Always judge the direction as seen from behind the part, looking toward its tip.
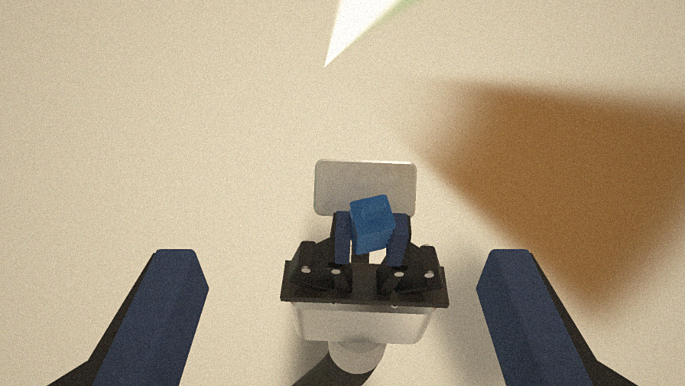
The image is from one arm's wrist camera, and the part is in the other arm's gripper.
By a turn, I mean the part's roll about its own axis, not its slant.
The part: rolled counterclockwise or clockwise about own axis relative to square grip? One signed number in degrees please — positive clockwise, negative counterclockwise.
16
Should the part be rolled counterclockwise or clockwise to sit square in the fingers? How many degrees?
Counterclockwise, 16 degrees
